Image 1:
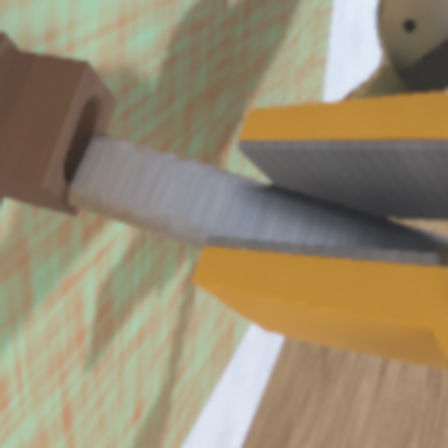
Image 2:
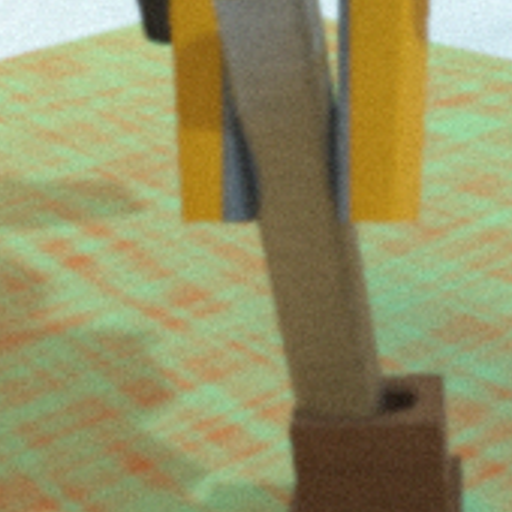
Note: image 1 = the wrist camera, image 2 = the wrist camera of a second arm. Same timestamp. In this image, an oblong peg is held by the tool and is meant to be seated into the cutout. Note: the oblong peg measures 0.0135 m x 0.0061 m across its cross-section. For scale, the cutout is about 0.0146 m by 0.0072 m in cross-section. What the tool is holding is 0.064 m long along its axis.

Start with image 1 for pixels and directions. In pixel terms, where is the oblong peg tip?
x=86, y=168
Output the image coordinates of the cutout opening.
x=83, y=141
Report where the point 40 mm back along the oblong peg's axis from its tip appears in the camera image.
x=321, y=242
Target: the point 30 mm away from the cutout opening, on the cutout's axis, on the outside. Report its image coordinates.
x=260, y=178
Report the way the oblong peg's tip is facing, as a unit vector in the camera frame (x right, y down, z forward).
[-0.93, -0.28, 0.25]
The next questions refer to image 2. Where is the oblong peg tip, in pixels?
x=340, y=404
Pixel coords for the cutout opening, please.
x=367, y=398
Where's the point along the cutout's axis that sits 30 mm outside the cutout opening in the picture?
x=351, y=210
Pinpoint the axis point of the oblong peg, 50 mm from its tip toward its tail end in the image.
x=282, y=91
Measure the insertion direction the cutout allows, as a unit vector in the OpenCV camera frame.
[0.07, 0.93, 0.36]
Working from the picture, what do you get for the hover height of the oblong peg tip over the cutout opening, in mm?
0.7 mm
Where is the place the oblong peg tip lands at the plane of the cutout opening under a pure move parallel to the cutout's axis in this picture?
x=341, y=408
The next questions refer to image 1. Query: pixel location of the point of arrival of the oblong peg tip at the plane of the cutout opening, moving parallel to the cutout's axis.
x=82, y=167
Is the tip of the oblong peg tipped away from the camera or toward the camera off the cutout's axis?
toward
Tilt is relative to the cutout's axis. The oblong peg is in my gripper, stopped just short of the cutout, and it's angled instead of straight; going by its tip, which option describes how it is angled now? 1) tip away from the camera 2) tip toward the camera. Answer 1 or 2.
2
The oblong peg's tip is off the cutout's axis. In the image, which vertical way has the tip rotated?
Up
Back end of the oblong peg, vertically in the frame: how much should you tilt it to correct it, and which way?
5°, up
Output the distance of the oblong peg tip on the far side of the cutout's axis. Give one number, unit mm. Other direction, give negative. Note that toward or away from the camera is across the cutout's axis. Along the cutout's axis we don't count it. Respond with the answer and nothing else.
1.6
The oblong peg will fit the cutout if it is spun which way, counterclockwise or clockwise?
counterclockwise
